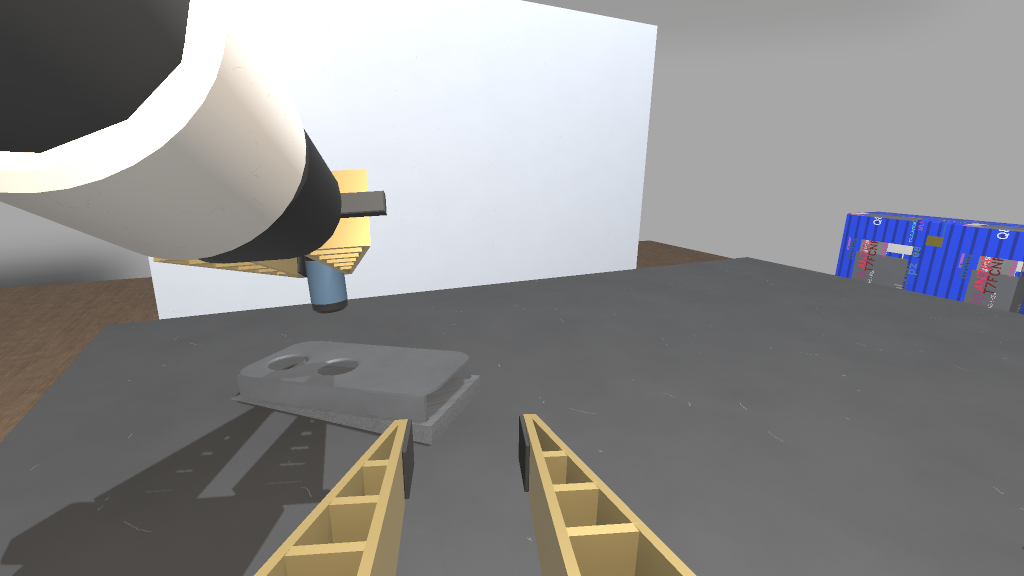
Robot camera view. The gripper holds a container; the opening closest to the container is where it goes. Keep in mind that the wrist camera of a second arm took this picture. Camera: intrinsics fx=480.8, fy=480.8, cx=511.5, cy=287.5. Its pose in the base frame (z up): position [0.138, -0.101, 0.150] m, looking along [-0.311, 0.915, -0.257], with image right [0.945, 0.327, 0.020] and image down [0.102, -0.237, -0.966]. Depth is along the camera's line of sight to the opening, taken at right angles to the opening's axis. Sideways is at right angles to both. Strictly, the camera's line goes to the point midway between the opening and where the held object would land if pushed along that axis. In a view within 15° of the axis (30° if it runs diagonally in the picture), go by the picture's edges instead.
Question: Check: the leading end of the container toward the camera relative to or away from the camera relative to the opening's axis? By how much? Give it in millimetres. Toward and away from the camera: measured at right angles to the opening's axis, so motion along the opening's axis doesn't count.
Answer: away, 0.3 mm
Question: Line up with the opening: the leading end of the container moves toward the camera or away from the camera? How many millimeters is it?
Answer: toward, 0.3 mm
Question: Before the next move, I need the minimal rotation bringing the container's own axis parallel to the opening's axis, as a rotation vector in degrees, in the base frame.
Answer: [0, 0, 0]
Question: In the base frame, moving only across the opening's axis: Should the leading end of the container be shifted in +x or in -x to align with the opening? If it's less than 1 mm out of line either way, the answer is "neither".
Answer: neither
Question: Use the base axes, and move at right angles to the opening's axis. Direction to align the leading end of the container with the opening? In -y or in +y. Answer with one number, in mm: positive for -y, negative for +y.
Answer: 0.7
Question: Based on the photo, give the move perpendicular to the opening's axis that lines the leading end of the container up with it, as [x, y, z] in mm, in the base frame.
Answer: [-0.4, -0.7, 0.0]
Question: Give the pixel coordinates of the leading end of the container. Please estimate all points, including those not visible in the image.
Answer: [330, 309]
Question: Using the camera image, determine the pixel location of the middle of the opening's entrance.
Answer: [338, 366]
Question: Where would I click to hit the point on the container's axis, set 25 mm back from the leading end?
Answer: [325, 269]
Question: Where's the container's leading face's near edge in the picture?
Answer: [331, 312]
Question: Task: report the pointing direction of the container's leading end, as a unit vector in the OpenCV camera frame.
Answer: [0.05, 0.97, 0.23]
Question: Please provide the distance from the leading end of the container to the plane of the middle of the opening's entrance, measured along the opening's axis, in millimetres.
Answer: 37.5 mm
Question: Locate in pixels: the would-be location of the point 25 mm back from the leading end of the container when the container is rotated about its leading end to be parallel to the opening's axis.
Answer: [325, 269]
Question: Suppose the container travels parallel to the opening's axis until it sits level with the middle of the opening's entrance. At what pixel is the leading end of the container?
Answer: [339, 366]
